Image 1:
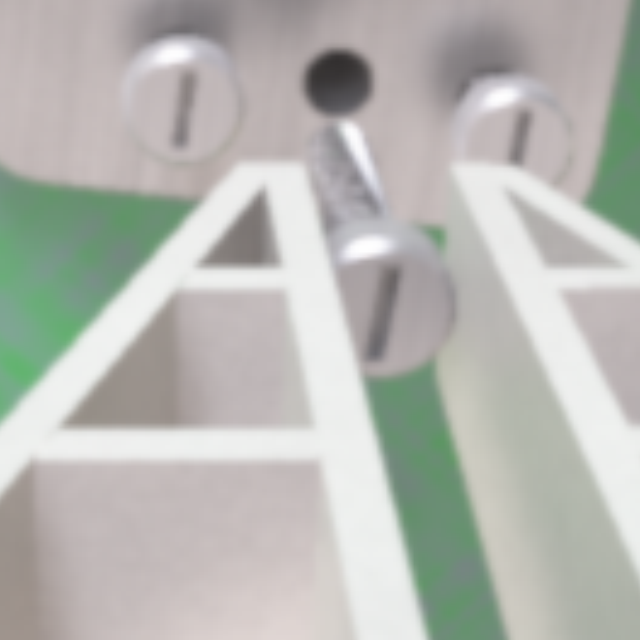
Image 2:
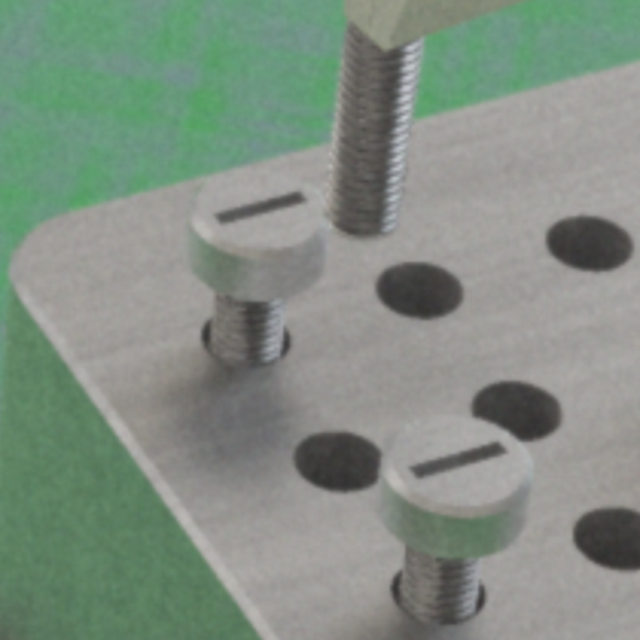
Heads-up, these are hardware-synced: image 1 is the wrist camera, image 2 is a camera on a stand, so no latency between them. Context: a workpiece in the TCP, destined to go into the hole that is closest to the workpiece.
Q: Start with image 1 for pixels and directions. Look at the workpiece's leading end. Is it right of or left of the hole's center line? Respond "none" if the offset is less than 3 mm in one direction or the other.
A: none

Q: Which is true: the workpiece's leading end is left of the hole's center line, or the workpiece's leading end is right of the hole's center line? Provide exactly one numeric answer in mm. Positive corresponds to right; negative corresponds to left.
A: -1.7

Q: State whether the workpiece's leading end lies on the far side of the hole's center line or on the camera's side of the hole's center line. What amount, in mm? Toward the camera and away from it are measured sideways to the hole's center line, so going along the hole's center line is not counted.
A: 1.5 mm to the camera's side

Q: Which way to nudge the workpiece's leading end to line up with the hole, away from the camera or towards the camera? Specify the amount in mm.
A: 1.5 mm away
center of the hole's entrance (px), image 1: [338, 83]
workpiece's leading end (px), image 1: [337, 152]
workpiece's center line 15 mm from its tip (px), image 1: [359, 229]
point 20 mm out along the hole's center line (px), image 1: [365, 168]
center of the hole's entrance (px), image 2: [339, 461]
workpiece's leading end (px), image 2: [360, 219]
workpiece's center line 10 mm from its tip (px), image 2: [376, 96]
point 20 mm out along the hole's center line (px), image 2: [369, 230]
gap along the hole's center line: 19.1 mm
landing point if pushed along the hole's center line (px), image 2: [332, 439]
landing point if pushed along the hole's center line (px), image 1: [314, 73]
